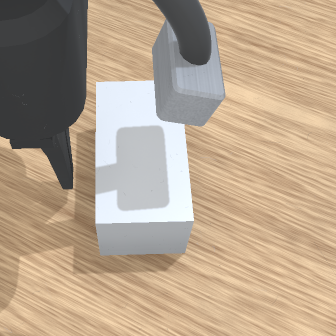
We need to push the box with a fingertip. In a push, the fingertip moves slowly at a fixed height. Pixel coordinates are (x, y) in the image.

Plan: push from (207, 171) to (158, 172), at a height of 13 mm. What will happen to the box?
It slides along with almost no turn.
